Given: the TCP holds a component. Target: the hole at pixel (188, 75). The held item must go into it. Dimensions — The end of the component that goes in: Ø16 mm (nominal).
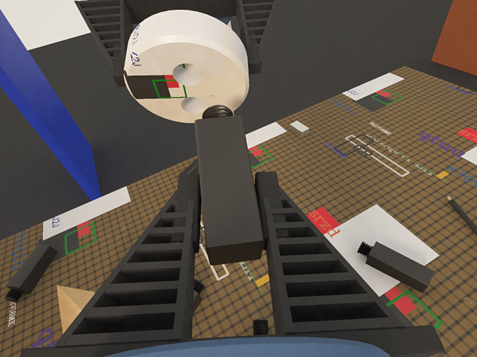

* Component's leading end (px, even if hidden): [217, 116]
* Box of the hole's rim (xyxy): [172, 63, 203, 85]
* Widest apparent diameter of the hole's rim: 31 px
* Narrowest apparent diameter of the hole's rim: 22 px
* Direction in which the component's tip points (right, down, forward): [-0.13, -0.82, 0.56]
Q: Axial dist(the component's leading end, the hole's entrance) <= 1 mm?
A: No
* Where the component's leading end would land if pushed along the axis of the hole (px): [216, 73]
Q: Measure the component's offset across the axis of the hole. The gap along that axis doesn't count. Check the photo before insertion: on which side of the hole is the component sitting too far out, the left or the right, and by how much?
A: The right, 15.3 mm
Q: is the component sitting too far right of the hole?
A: yes
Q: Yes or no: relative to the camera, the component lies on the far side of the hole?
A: No
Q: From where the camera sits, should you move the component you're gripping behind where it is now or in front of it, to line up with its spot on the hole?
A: Behind
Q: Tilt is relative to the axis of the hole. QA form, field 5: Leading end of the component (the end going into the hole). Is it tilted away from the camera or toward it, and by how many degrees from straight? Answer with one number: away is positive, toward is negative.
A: 12°
